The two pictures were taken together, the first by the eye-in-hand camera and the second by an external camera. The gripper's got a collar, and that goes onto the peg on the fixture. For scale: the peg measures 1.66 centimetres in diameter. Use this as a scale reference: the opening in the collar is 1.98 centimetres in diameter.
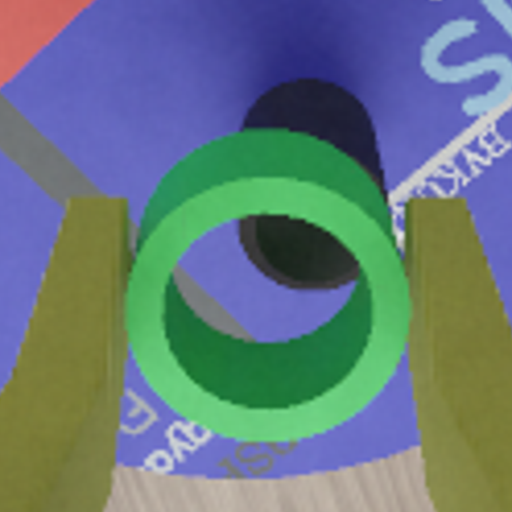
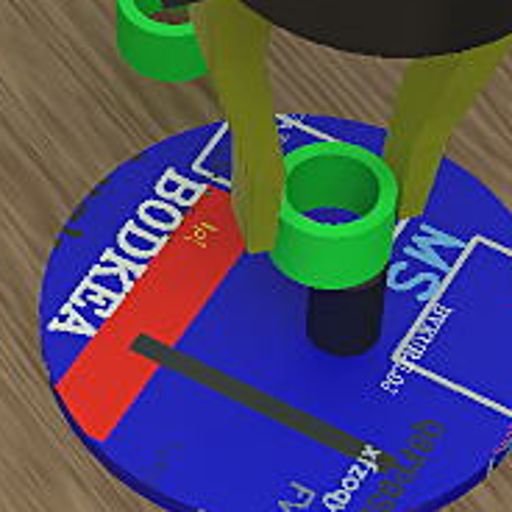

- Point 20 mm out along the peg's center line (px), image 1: (322, 310)
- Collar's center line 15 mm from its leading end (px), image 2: (332, 193)
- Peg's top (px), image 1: (314, 229)
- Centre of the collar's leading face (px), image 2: (329, 241)
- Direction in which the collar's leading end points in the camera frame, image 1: [0.00, -0.35, 0.94]
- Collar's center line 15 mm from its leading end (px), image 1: (267, 307)
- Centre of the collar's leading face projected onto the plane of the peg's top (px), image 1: (265, 230)
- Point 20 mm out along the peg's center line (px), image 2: (357, 194)
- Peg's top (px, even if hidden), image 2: (350, 253)
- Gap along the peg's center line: 6.1 mm
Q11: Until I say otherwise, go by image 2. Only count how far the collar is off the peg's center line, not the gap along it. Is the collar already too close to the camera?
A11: Yes
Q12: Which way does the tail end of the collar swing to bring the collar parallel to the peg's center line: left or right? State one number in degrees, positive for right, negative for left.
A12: 1
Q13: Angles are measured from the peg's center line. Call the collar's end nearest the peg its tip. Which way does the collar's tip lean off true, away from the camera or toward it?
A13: Toward
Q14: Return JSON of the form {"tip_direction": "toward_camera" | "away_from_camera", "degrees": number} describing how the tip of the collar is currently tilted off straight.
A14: {"tip_direction": "toward_camera", "degrees": 3}
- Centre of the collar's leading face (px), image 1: (266, 253)
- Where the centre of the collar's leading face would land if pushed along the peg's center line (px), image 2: (327, 259)
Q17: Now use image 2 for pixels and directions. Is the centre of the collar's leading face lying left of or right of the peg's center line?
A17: Left
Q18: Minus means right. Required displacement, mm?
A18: -4.7 mm
